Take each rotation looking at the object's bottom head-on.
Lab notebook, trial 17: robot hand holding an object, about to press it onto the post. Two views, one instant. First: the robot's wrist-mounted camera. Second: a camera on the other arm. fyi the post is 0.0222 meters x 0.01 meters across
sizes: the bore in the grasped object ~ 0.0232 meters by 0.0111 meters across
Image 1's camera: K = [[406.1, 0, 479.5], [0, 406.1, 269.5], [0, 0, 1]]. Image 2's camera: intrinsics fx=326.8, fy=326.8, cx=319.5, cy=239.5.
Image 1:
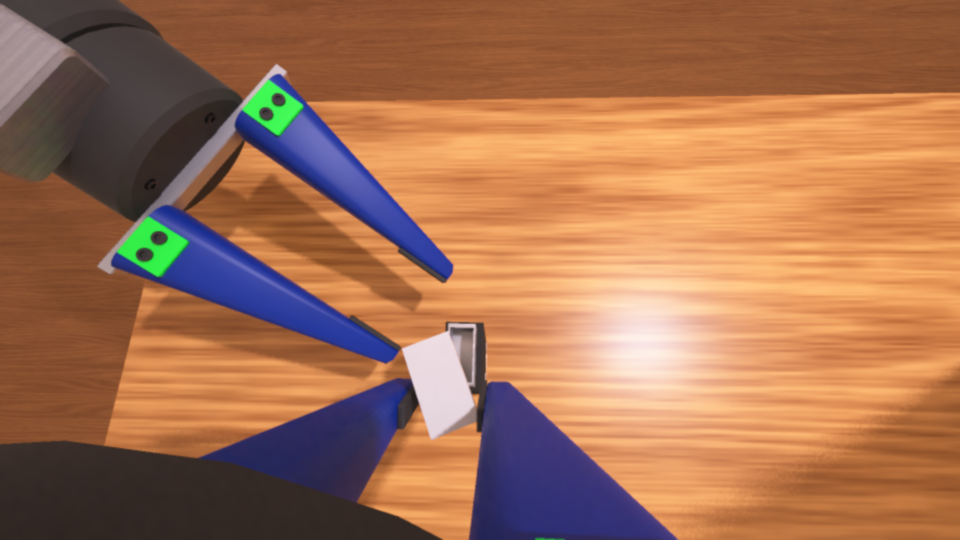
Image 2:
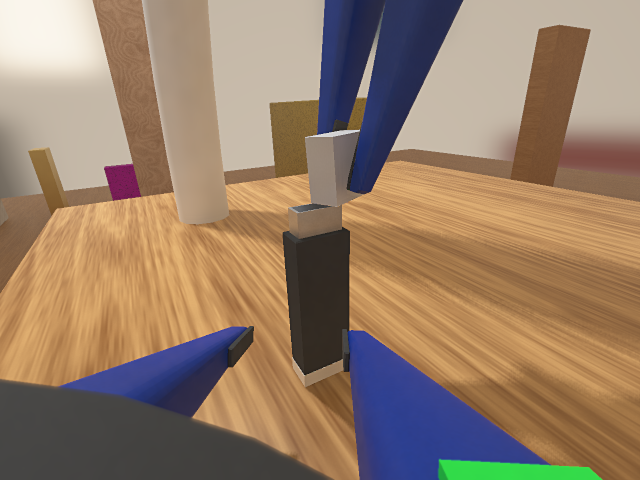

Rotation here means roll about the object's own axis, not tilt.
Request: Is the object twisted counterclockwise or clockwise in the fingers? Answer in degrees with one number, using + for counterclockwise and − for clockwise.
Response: -23
